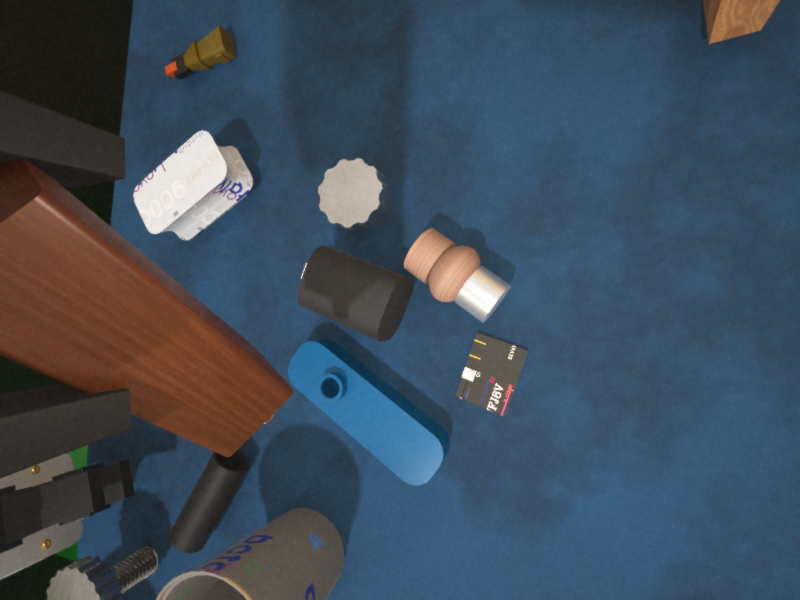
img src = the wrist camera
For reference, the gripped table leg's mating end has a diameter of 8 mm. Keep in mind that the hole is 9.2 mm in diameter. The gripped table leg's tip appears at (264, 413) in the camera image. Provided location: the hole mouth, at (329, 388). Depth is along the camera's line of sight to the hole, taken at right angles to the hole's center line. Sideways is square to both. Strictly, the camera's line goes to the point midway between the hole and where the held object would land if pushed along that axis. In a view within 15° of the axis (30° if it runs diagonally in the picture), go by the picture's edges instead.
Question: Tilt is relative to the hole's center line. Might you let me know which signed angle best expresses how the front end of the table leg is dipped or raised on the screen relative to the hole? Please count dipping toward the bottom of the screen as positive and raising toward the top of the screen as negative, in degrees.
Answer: +29°
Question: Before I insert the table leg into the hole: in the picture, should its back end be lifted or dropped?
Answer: Dropped
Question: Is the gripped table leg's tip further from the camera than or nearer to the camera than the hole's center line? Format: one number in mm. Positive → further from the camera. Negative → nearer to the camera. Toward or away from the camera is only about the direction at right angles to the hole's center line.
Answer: -8.0
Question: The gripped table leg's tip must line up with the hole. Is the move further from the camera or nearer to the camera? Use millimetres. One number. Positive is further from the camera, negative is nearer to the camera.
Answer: 8.0
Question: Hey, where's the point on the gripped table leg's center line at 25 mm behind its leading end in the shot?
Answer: (218, 383)
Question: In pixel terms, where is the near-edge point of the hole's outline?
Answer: (337, 385)
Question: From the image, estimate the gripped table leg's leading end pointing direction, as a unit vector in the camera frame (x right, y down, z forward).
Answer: [0.27, 0.54, 0.79]
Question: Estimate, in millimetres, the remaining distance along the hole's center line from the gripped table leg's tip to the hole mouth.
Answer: 62.9 mm
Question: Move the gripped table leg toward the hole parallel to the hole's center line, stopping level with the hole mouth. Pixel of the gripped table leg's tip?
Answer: (344, 384)
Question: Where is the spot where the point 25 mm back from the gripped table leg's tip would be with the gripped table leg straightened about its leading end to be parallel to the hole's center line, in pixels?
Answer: (210, 432)
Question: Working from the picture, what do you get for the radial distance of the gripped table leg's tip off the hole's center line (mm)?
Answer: 8.0
